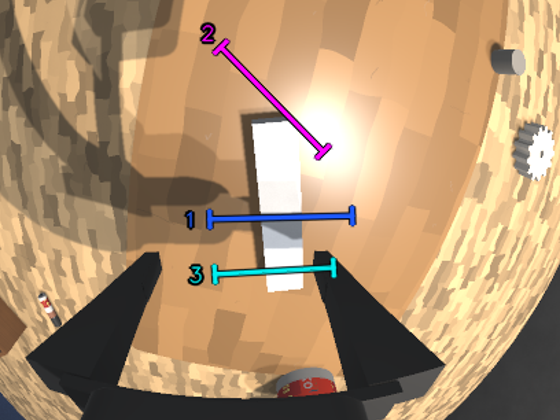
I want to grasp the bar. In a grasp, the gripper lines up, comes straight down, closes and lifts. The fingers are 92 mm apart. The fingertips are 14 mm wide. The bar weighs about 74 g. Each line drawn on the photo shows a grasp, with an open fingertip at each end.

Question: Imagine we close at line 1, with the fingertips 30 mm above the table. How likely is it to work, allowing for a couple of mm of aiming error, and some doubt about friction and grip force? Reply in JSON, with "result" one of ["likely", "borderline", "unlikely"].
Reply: {"result": "unlikely"}
